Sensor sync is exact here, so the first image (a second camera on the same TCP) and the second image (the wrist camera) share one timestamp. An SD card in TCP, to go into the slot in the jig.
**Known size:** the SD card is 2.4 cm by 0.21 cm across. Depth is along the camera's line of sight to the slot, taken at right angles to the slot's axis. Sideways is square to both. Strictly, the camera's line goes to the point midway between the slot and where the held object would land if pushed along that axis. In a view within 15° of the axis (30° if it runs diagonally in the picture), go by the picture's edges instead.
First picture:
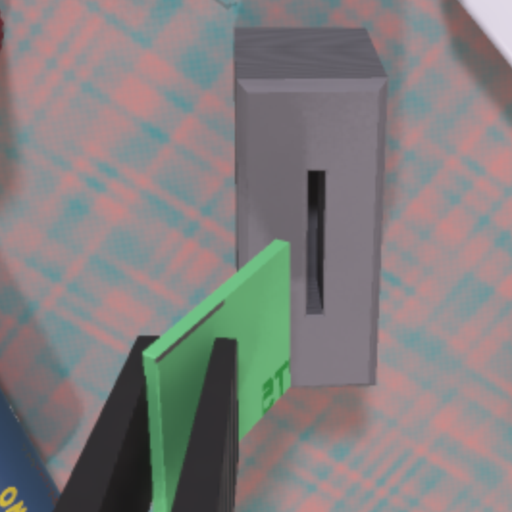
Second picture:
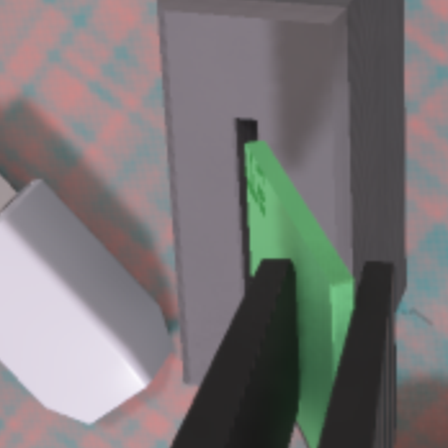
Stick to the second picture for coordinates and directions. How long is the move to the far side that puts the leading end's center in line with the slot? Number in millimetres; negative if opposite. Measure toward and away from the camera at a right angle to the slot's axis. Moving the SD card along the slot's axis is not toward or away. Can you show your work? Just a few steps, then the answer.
The second picture: leading end at [259, 242], slot at [250, 213]
The first picture: leading end at [284, 313], slot at [315, 245]
Let g be the gap along the axis, d the offset away from the second picture's camera, and s the offset to the right in the second picture
s ≈ 2.6 mm
In the second picture it looks 2.0 mm out along the axis: 0.57 g + 0.82 d - 0.01 s = 2.0
In the first picture it looks 8.8 mm out along the axis: 0.45 g - 0.67 d - 0.58 s = 8.8
Solving: g = 13.1 mm, d = -6.6 mm
Answer: 6.6
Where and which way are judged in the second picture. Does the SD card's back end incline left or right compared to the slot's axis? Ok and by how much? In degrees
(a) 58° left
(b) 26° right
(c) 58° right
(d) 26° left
b
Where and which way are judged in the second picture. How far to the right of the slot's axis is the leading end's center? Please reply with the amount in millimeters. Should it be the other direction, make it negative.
2.6
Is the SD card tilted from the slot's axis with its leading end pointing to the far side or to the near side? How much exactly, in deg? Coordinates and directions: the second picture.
20° to the far side
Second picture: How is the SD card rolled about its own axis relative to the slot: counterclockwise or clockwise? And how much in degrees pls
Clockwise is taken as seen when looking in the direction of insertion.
0°
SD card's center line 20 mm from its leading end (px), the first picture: [208, 387]
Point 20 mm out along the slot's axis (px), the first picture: [327, 310]
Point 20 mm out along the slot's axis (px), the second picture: [188, 305]
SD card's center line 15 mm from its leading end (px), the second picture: [296, 308]
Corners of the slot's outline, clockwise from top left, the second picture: [234, 119], [256, 121], [264, 304], [244, 302]
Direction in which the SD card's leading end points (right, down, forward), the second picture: [-0.39, -0.31, 0.87]
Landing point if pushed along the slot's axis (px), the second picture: [294, 185]
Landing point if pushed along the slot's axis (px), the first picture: [279, 271]
